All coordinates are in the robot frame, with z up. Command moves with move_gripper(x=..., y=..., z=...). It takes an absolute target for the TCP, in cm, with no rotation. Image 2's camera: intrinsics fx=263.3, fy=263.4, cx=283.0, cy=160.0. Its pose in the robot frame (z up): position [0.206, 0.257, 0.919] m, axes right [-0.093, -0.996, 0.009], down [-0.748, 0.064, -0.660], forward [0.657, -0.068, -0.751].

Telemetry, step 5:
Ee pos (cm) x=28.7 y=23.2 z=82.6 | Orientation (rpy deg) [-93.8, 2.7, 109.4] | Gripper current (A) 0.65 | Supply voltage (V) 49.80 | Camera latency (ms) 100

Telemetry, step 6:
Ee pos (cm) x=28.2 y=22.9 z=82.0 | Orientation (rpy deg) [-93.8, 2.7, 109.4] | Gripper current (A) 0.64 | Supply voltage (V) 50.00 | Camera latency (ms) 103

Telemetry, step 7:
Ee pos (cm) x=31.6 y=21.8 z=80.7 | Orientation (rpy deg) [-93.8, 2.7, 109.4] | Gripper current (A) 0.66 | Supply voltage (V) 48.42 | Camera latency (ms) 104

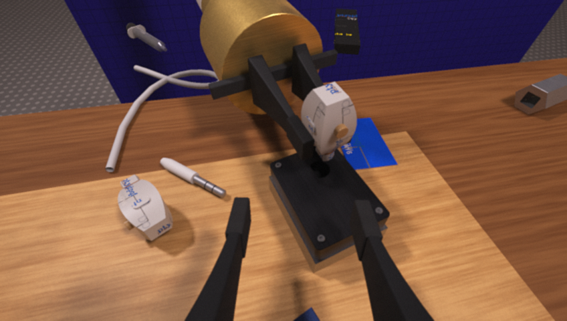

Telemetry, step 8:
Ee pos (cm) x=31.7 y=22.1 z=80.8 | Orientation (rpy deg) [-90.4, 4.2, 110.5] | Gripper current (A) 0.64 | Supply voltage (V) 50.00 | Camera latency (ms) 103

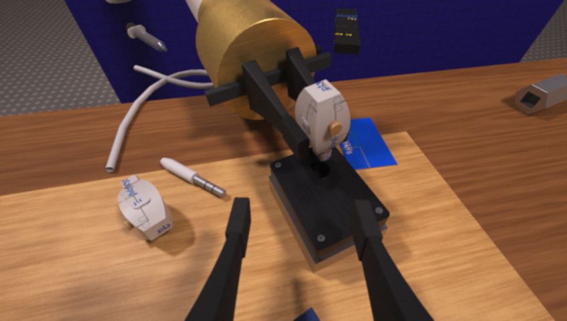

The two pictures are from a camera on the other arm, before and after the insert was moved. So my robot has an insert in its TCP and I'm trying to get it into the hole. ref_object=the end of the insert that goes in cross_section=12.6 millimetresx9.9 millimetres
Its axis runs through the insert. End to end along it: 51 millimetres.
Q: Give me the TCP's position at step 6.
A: x=28.2 y=22.9 z=82.0

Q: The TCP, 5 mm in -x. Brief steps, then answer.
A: Now at x=31.7 y=22.1 z=80.8
Move by x=-0.5 y=0.0 z=0.0
x: 31.7 - 0.5 = 31.2
y: 22.1 + 0.0 = 22.1
z: 80.8 + 0.0 = 80.8
=> move_gripper(x=31.2, y=22.1, z=80.8)

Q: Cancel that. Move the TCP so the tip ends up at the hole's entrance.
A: move_gripper(x=31.3, y=22.2, z=79.7)
